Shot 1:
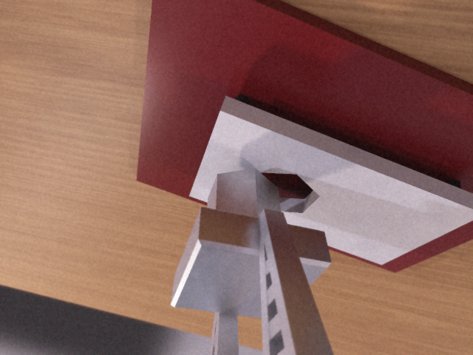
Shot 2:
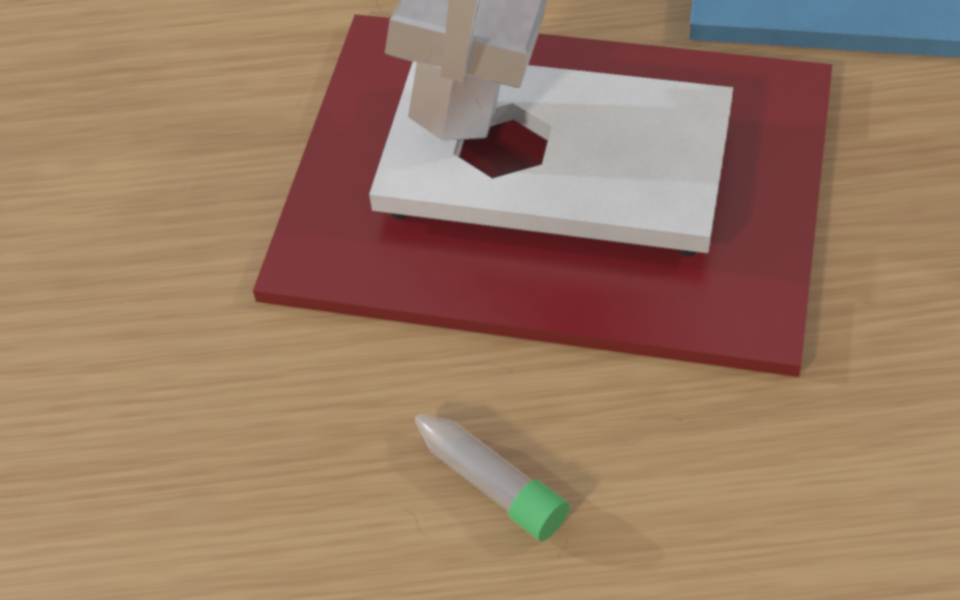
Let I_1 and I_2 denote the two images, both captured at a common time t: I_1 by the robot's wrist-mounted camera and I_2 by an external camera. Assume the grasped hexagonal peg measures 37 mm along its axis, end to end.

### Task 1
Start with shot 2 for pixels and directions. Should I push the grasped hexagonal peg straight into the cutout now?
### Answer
No. Swing the grasped hexagonal peg's back end 13° left and 10° toward the camera, pivoting on its leading end. Shift the grasped hexagonal peg 13.2 mm right and 4.9 mm toward the camera. Then slide it straight in.
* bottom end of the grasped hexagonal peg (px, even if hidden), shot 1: [242, 190]
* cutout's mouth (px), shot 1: [280, 193]
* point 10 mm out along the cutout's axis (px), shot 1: [275, 217]
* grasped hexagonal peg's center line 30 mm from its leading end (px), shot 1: [244, 266]
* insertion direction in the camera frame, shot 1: [0.23, -0.80, 0.56]
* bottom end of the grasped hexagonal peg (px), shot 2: [451, 117]
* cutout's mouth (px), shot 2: [502, 140]
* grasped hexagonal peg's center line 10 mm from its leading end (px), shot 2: [456, 87]
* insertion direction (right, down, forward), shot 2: [0.06, 0.60, 0.80]
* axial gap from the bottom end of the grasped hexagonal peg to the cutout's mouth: 5.1 mm
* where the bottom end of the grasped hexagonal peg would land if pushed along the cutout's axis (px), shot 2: [452, 130]
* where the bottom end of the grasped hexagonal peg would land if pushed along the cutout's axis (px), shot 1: [245, 178]
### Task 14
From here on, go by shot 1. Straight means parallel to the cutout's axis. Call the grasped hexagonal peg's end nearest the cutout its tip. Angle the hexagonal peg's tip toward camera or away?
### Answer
toward
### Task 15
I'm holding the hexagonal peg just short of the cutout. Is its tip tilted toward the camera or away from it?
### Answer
Away from the camera.
